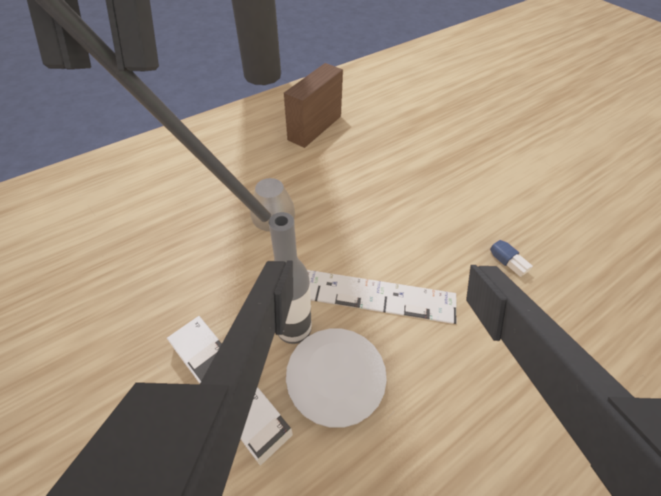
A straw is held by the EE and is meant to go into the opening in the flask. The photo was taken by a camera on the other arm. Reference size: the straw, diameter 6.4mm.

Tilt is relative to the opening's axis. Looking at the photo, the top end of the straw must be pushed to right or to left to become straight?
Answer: right
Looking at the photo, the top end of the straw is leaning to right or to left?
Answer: left
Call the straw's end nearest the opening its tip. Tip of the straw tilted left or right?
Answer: Right
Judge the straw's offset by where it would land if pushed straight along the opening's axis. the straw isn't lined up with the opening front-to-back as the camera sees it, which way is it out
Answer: back, away from the camera
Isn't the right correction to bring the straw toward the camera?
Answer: Yes
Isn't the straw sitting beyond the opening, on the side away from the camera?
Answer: Yes
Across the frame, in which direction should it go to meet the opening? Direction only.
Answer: right
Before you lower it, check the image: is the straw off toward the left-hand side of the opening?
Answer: Yes
